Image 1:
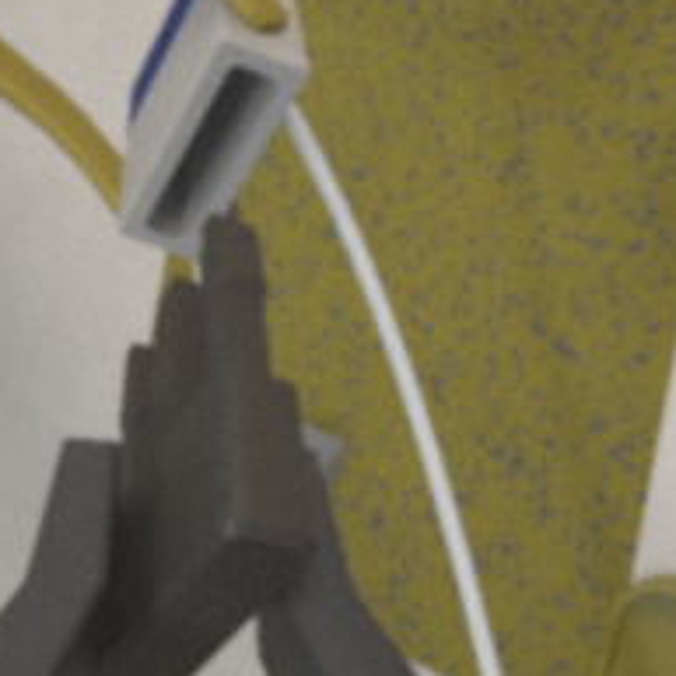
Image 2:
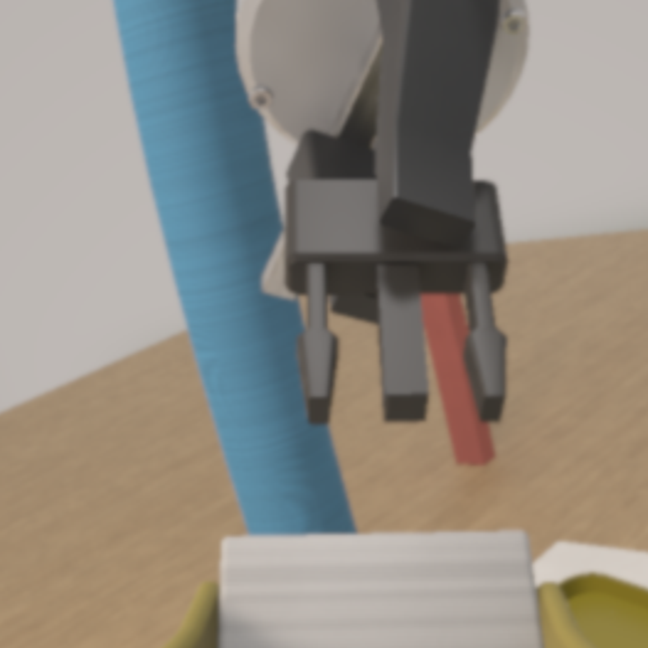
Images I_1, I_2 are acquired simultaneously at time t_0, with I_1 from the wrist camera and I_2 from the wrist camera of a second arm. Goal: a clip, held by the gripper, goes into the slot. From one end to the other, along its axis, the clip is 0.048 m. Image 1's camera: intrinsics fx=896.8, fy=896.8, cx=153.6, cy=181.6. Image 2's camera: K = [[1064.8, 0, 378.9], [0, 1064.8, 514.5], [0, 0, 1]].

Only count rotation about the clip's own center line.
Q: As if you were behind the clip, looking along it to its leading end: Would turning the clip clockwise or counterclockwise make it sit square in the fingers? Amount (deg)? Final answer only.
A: 21.0° counterclockwise
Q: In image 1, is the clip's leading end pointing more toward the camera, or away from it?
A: away
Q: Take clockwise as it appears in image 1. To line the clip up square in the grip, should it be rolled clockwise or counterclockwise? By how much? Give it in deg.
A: 21.0° counterclockwise
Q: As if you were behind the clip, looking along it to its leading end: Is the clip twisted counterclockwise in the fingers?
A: no
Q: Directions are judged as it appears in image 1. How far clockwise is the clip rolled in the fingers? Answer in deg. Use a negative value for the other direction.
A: 21.0
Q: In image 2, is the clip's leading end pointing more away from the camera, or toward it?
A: toward
